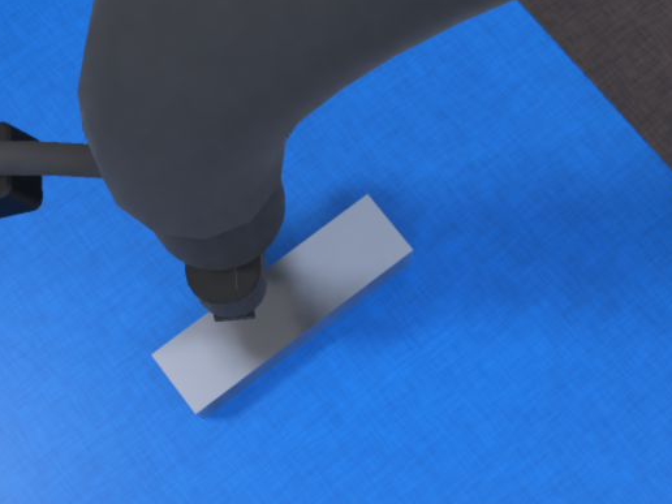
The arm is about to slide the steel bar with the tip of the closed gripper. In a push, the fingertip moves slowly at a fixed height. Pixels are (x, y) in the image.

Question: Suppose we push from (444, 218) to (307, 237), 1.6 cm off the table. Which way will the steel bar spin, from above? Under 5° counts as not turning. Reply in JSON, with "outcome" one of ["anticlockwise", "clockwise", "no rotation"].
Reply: {"outcome": "anticlockwise"}

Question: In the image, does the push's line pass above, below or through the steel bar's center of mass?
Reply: Above it

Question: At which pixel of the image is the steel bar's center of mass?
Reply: (285, 307)

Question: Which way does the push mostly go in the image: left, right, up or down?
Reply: left
